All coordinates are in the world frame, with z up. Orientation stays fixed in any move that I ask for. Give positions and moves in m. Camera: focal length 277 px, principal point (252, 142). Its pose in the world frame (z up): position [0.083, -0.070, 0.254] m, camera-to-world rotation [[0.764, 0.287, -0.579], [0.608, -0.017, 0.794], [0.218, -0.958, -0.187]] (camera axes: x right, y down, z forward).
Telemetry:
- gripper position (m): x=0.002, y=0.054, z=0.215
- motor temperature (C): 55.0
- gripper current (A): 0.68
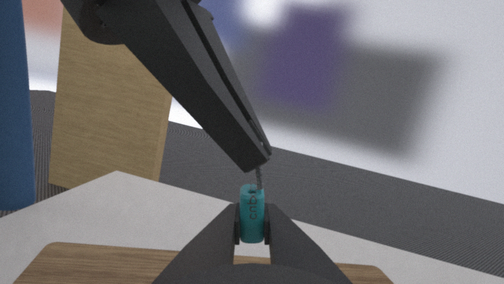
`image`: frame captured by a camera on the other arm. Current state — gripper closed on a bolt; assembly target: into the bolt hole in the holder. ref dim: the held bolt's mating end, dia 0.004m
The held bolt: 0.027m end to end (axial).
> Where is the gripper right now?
x=0.002, y=0.054, z=0.215
